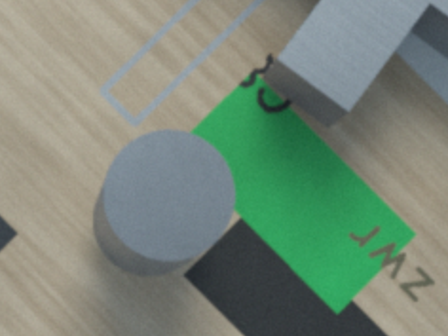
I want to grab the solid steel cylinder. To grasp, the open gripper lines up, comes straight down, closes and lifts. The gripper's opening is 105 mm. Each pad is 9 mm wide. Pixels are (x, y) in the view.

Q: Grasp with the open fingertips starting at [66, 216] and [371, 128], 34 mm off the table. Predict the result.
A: It's held firmly, and lifts cleanly.
